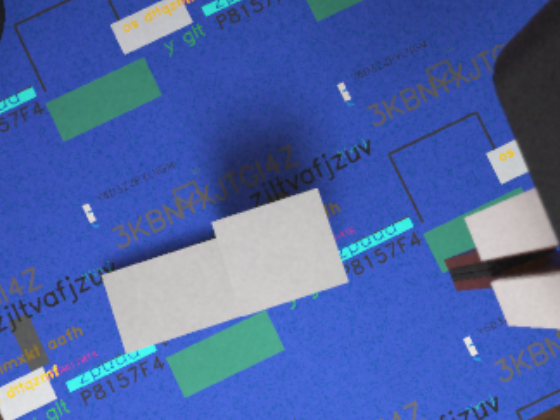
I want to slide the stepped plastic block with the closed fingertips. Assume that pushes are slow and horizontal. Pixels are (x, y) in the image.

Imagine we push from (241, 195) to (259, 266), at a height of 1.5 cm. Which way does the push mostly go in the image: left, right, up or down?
down

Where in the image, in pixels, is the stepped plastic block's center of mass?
(258, 264)

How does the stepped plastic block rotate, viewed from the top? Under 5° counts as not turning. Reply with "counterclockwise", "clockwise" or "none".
none
